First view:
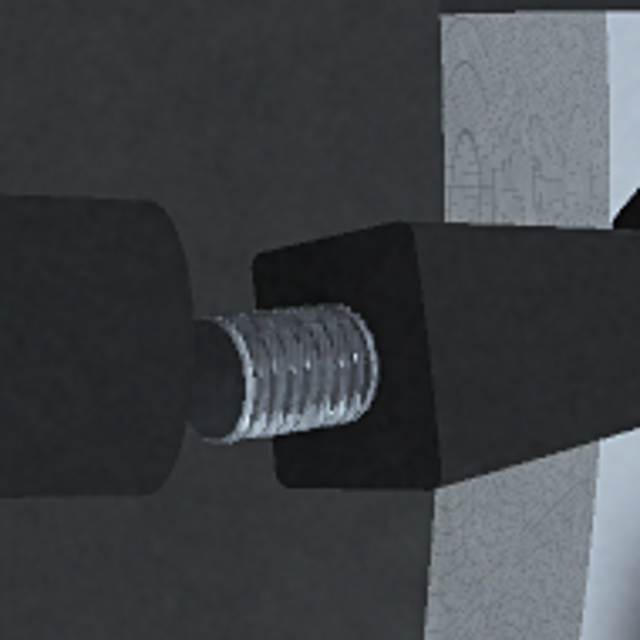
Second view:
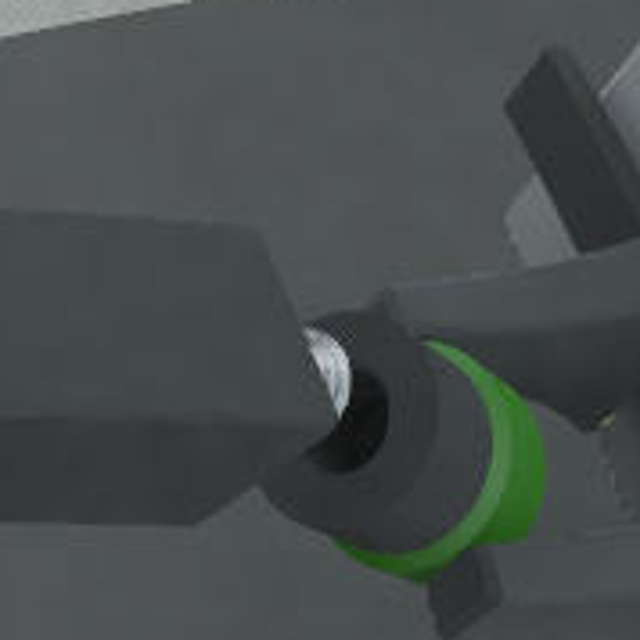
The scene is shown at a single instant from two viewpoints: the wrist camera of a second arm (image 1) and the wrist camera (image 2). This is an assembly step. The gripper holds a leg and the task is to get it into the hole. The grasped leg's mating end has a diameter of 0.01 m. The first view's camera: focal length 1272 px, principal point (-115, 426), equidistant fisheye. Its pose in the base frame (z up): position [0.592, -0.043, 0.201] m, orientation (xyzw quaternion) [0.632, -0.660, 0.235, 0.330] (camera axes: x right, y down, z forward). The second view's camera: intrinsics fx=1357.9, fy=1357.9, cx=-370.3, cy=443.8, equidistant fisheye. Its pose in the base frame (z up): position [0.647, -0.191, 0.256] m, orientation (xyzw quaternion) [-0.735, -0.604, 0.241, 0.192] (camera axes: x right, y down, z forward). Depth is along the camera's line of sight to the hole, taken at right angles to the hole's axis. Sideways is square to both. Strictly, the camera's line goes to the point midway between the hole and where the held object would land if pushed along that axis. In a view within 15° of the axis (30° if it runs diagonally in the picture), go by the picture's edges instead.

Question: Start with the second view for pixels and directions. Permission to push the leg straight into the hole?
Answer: No. Swing the leg's tail end 15° toward the top of the picture and 3° nearer to the camera, pivoting on its leading end. Shift the leg 0.0020 m toward the bottom of the picture and 0.0014 m nearer to the camera. Then slide it straight in.
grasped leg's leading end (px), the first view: (209, 380)
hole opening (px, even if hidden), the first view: (142, 348)
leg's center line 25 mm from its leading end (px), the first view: (437, 351)
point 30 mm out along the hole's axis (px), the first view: (479, 355)
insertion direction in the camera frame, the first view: [-0.99, 0.00, -0.12]
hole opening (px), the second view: (339, 419)
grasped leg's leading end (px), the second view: (313, 381)
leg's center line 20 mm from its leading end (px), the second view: (170, 375)
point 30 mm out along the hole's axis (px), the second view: (170, 332)
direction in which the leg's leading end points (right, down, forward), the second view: [0.92, 0.00, 0.38]
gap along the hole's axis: 0.0051 m
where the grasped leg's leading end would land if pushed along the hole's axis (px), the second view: (337, 394)
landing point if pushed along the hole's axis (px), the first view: (145, 379)
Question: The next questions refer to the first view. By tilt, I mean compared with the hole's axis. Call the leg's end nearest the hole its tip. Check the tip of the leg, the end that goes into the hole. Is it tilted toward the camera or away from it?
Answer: Toward the camera
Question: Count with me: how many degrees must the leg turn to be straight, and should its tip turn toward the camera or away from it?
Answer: 14 degrees, away from the camera.
